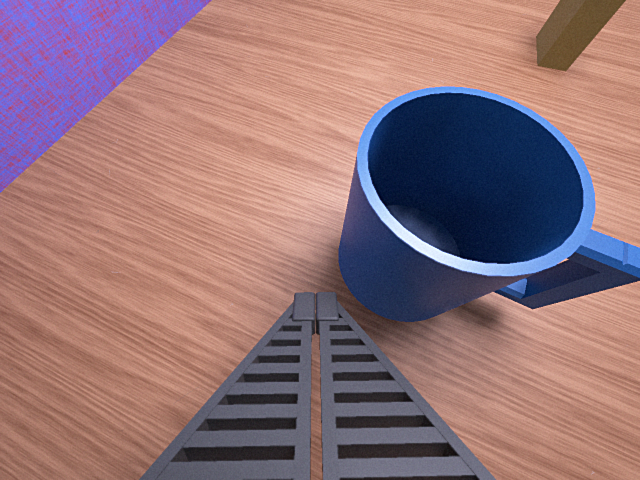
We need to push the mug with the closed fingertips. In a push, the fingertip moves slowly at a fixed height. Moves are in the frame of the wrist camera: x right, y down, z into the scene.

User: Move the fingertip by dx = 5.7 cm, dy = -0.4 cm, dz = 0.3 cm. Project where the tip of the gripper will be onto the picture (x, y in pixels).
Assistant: (457, 289)

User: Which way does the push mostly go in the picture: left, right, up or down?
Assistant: right

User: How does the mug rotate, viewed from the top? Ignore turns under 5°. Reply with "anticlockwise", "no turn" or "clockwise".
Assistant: anticlockwise
